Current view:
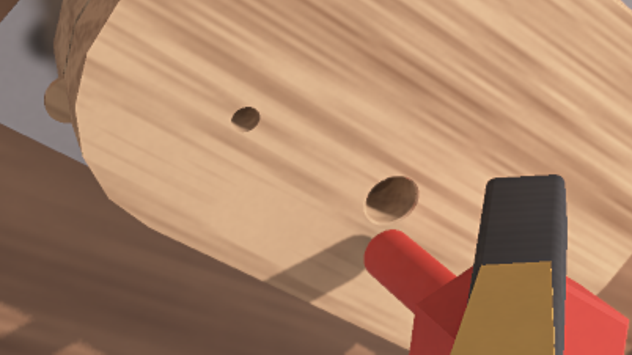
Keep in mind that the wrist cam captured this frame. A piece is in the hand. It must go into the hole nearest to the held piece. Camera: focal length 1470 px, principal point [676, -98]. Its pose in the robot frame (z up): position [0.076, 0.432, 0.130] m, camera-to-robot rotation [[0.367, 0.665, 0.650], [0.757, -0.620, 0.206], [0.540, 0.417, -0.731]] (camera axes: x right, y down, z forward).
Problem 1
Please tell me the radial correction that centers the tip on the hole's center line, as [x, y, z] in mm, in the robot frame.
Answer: [-3.1, 3.6, -0.2]

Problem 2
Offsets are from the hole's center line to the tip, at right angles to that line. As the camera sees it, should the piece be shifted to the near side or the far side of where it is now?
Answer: the near side

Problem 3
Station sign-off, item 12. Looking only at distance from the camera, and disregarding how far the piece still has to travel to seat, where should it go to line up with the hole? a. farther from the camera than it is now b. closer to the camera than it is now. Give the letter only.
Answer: b

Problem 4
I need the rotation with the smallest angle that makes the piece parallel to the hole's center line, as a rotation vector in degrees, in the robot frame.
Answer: [11, 6, 1]

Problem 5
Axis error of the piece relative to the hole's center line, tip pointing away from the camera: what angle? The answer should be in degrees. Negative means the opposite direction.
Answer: 7

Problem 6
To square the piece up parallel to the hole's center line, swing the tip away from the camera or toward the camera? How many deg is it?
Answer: toward, 7°

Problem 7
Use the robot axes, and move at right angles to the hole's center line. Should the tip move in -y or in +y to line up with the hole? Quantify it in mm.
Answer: +y, 3.6 mm

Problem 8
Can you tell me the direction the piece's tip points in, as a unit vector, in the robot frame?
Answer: [0.18, -0.17, -0.97]

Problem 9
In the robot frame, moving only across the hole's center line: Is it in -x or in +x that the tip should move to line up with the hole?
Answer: -x

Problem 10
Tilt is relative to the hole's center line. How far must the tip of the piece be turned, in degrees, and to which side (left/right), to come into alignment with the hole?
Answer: 10 degrees, right

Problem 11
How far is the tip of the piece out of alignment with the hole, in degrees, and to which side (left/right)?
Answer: 10 degrees, left
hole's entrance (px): [391, 200]
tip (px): [387, 253]
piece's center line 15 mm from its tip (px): [455, 312]
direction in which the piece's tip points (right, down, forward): [-0.59, -0.18, 0.79]
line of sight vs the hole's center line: 39°
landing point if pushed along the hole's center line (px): [379, 240]
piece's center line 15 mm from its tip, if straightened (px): [440, 342]
